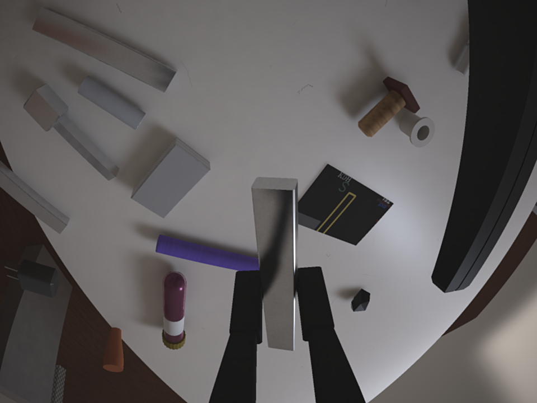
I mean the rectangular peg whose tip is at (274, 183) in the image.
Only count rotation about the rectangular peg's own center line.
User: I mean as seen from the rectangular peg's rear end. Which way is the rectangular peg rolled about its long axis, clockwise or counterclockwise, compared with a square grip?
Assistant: counterclockwise

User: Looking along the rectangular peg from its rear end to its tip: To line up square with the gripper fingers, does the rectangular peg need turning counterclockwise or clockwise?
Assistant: clockwise

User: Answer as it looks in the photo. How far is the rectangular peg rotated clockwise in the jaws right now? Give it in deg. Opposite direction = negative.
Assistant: 13.2

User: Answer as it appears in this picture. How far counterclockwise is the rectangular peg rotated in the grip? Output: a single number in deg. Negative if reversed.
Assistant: -13.2
